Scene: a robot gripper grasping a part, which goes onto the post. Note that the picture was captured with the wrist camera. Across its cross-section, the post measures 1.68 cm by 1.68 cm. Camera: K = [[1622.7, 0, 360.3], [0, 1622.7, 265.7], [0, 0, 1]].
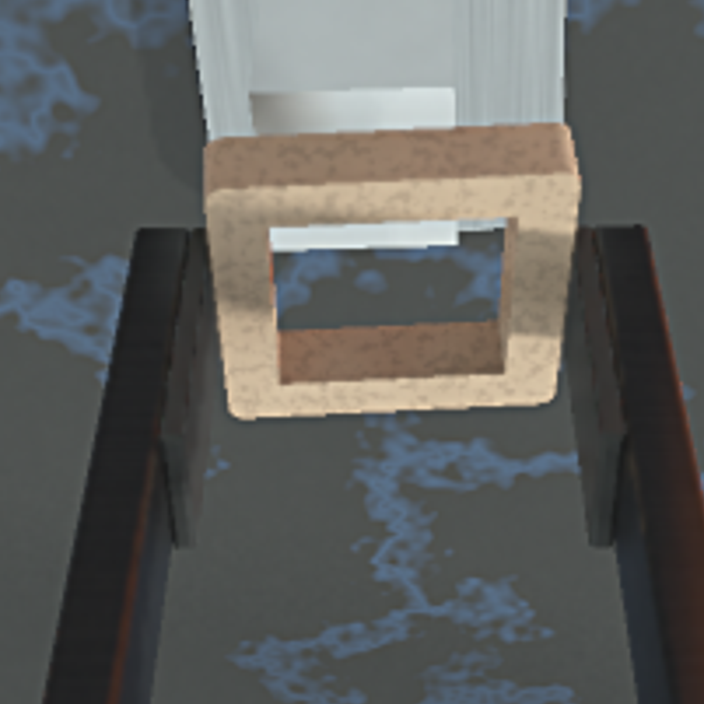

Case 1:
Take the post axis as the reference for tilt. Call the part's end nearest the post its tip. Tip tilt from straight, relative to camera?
7° toward the camera.
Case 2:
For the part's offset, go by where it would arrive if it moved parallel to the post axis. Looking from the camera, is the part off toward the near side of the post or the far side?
Near side
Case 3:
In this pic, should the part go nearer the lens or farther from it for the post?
Farther
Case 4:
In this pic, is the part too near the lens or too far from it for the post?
Too near
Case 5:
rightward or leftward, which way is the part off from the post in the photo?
rightward
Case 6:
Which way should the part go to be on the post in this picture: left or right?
left
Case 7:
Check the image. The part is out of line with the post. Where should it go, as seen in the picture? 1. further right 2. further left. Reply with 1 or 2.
2
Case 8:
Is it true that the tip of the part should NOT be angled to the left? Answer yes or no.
yes
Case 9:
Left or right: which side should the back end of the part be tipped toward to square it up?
Left
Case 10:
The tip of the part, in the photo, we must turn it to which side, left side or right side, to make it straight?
right
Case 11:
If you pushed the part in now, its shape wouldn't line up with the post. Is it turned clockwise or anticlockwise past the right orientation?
It's turned clockwise past it.
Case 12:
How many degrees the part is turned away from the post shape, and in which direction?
2° clockwise
